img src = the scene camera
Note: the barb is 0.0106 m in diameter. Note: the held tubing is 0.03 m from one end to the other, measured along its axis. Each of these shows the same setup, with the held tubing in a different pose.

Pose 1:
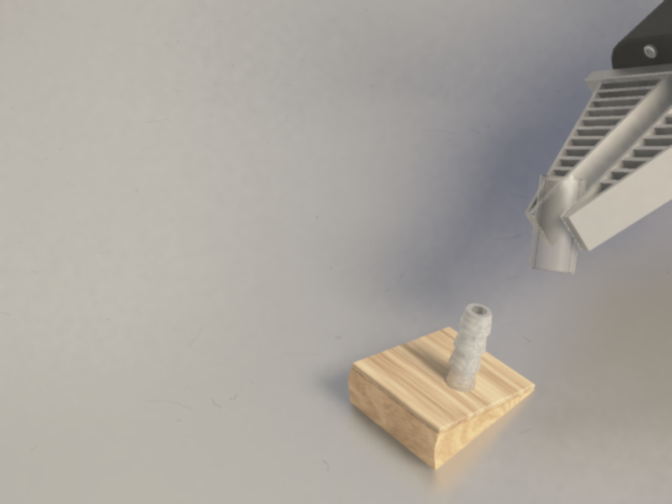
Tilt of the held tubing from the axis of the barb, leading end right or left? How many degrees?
right, 9°
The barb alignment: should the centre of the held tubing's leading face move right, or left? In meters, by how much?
left, 0.0183 m
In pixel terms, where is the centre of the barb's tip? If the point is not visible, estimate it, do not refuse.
(479, 310)
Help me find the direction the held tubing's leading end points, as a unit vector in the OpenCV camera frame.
[-0.12, 0.99, 0.05]

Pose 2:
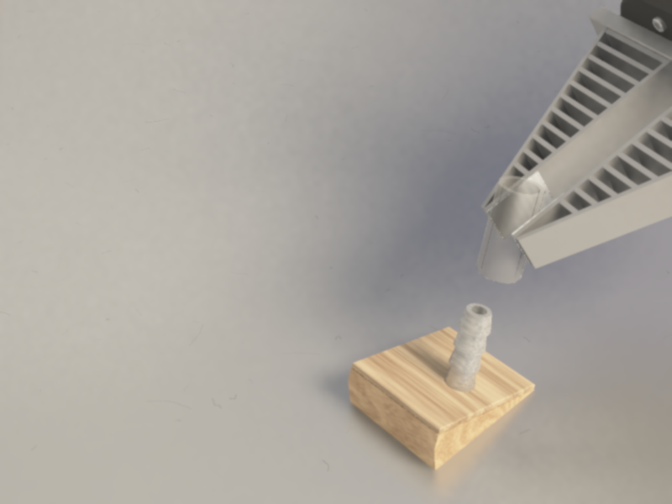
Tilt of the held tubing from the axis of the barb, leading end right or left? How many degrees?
0°
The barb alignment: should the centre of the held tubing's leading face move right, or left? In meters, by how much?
left, 0.0026 m
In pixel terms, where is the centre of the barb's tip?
(479, 310)
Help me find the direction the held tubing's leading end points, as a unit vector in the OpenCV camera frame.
[-0.16, 0.87, 0.46]

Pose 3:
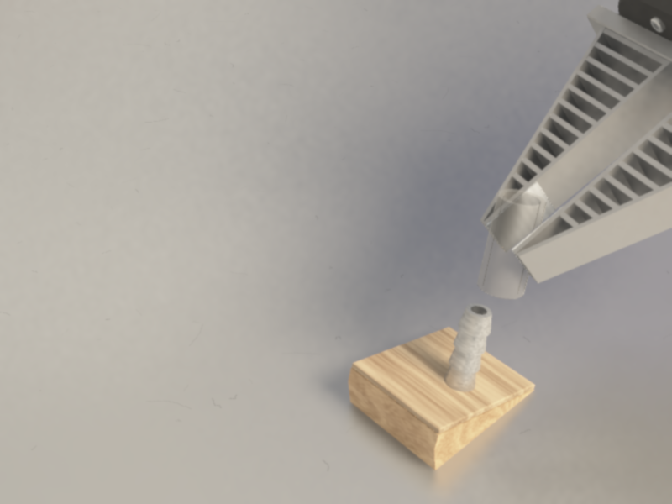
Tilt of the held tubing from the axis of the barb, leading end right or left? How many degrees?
right, 2°
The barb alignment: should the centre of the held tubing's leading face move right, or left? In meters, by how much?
left, 0.0046 m
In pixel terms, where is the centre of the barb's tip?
(479, 310)
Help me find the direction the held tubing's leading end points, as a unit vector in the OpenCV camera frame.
[-0.15, 0.90, 0.40]

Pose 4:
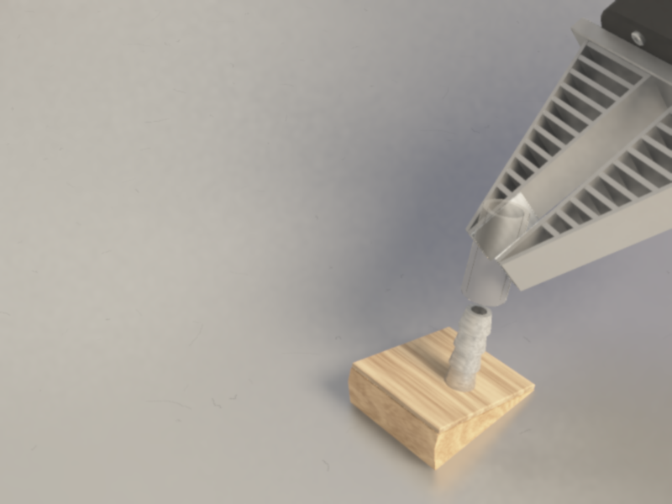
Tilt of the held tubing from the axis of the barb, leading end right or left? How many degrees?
0°
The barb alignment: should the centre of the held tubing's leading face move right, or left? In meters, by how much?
0.0000 m
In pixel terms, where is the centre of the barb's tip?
(479, 310)
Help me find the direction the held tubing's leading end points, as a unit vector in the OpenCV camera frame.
[-0.16, 0.87, 0.46]

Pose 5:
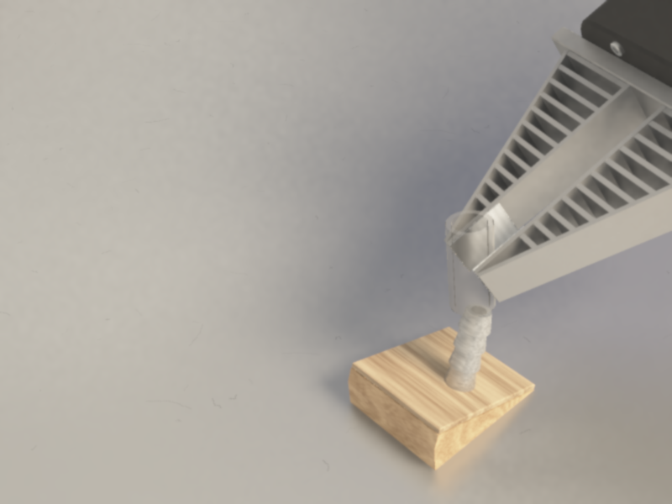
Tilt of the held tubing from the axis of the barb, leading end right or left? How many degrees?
right, 13°
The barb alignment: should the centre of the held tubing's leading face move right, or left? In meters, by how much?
right, 0.0025 m
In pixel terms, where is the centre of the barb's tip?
(479, 310)
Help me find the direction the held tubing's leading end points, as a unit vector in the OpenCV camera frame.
[0.10, 0.83, 0.54]
